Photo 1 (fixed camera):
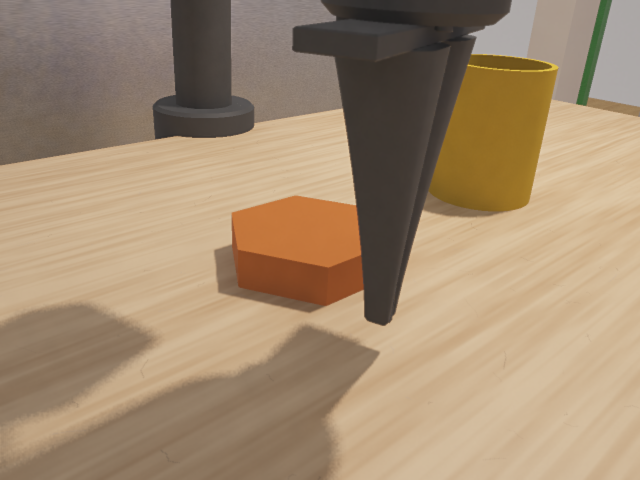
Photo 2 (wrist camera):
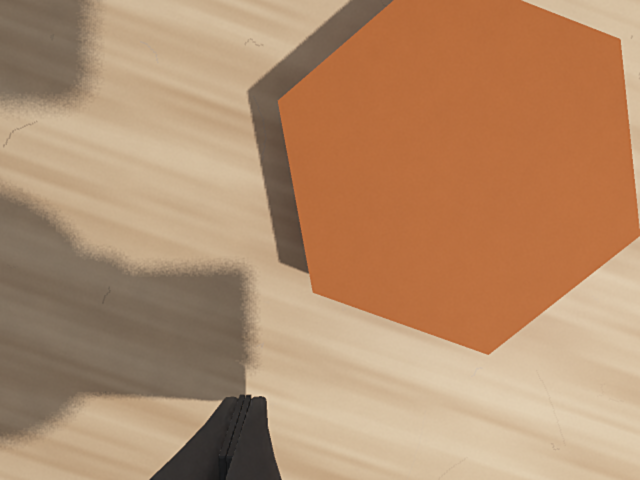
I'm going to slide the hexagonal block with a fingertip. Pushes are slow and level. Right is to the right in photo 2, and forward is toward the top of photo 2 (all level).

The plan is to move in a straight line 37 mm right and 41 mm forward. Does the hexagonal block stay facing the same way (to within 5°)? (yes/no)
yes
